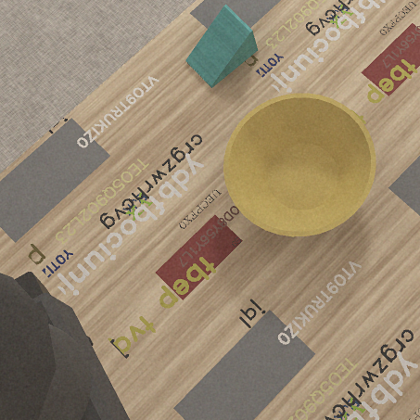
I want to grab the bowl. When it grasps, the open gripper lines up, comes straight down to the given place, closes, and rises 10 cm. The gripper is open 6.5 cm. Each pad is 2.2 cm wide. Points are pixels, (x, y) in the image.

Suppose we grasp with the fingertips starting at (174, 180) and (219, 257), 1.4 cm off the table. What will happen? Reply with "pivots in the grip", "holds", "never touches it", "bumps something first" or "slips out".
never touches it
